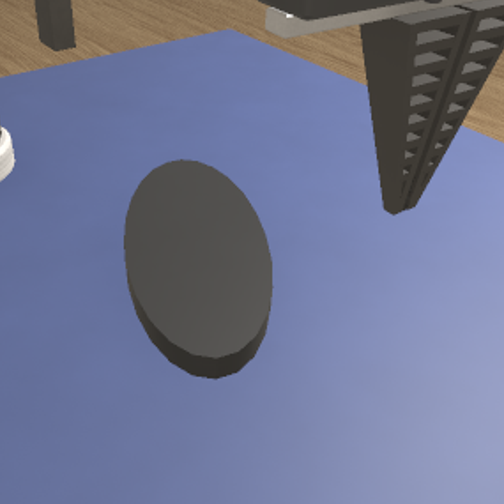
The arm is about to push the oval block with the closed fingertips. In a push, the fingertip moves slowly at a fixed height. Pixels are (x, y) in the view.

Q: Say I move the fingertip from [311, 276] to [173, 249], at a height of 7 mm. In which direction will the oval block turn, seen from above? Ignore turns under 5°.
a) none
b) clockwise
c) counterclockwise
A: b
